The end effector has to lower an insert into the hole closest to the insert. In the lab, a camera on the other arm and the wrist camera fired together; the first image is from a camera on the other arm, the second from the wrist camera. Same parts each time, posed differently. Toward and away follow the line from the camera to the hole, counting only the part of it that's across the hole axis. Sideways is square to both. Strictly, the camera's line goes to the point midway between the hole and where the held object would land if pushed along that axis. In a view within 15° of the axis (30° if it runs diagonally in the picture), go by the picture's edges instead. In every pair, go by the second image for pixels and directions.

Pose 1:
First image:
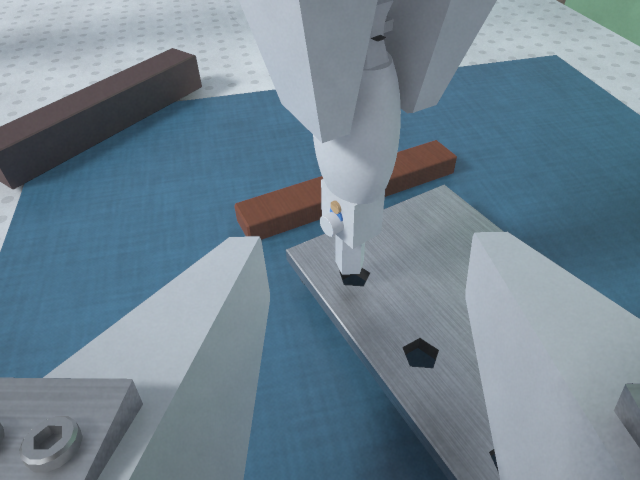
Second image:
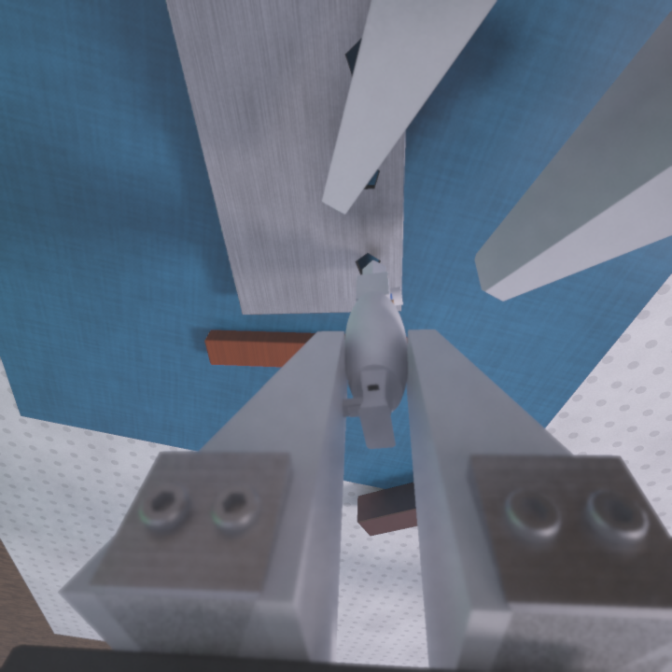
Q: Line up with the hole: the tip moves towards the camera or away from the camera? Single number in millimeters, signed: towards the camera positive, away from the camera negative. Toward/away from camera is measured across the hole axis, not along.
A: -1.1
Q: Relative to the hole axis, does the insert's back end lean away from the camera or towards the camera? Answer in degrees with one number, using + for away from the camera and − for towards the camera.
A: 0
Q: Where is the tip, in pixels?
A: [374, 270]

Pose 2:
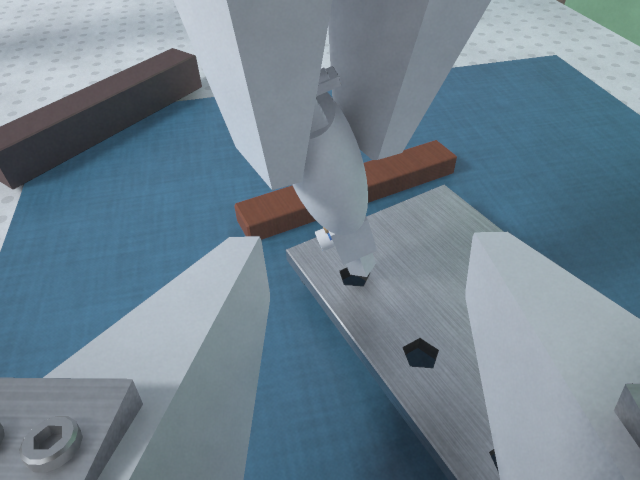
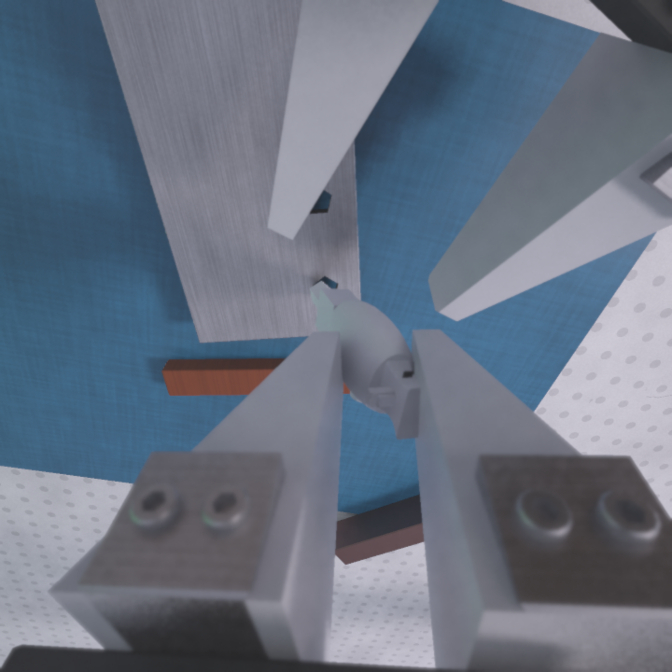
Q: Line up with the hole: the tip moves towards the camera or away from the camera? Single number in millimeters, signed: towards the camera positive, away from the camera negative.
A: -0.2
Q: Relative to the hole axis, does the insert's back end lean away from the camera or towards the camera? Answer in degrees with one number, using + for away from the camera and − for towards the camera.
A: -7
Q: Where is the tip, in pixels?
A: [319, 291]

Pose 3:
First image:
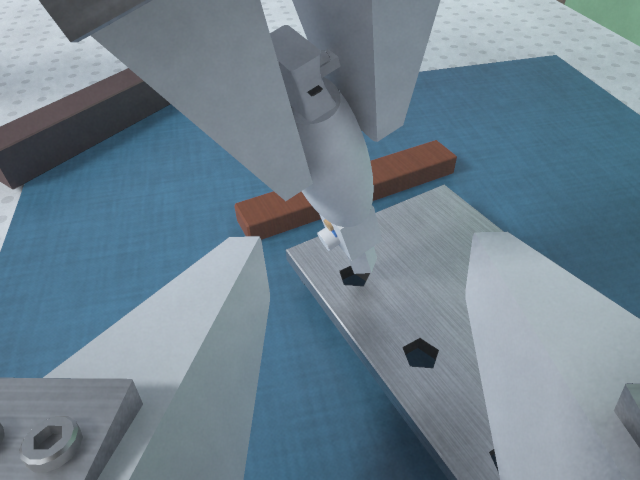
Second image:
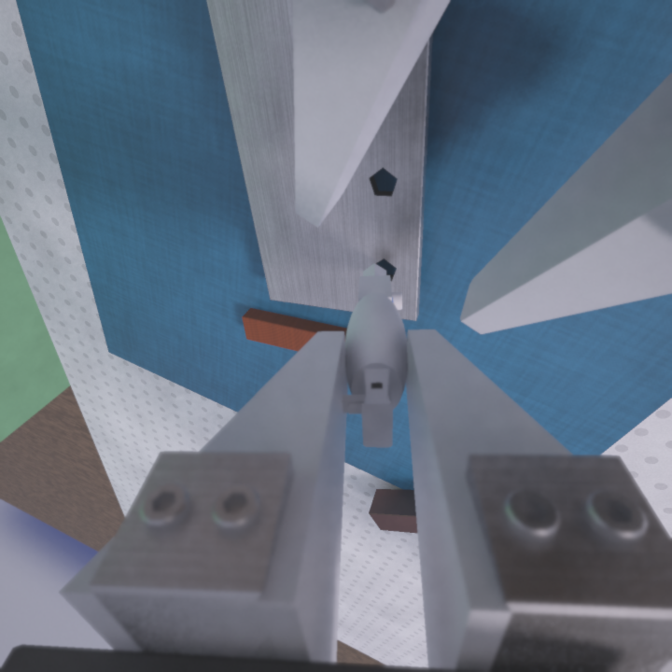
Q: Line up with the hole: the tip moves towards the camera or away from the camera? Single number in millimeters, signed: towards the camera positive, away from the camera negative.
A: -0.6
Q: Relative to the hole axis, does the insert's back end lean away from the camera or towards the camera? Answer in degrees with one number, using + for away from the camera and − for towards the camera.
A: -11
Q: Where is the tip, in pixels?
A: [374, 273]

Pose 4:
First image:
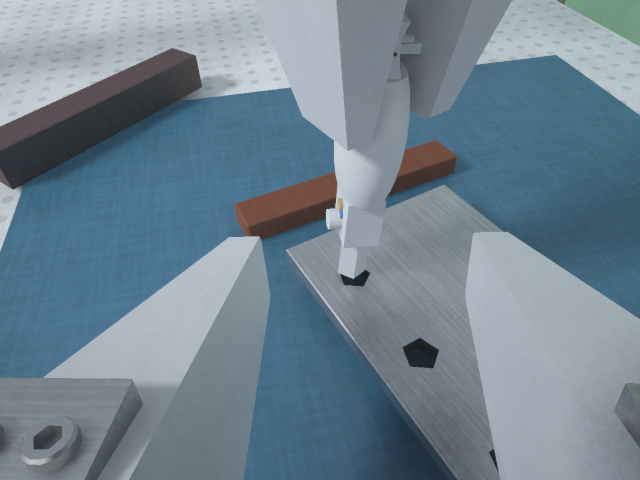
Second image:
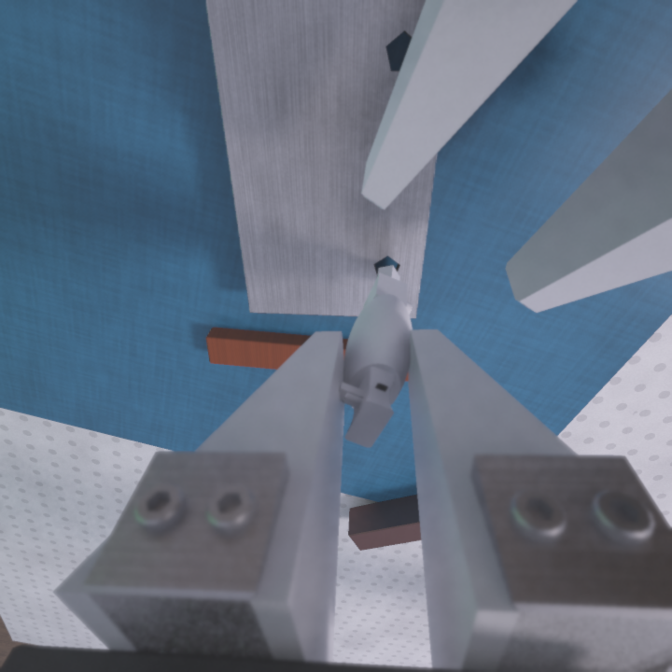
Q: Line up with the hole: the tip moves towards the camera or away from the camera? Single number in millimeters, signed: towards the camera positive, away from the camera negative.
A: 1.8
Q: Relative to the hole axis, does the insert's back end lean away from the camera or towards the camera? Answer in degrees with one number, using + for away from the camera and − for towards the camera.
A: -1
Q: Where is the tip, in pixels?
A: [387, 274]

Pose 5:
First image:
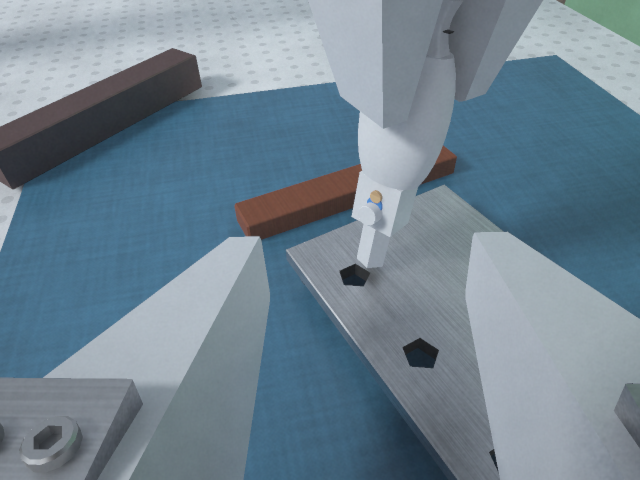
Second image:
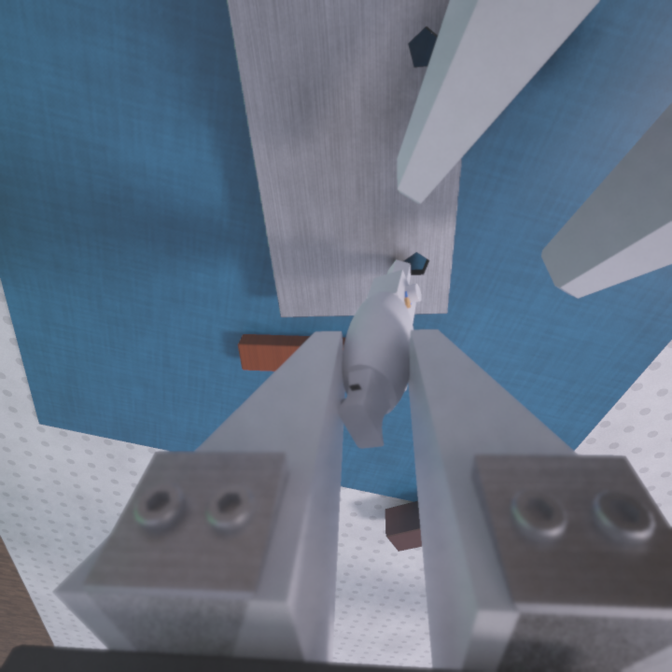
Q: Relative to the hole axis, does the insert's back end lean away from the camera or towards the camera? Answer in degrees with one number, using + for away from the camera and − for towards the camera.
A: 0
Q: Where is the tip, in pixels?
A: [400, 269]
